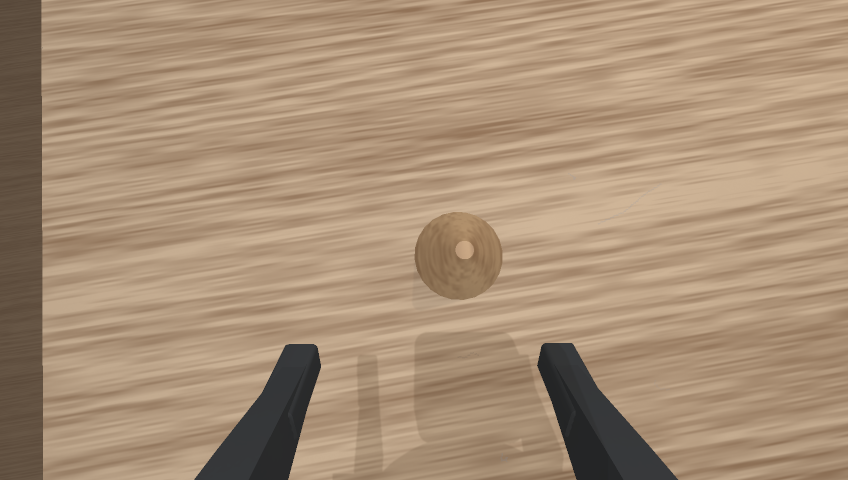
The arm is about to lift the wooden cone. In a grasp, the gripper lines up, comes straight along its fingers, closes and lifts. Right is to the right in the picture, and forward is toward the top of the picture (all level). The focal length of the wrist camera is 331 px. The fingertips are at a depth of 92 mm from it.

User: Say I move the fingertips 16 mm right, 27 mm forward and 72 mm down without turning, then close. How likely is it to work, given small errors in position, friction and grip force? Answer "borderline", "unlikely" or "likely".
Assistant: unlikely
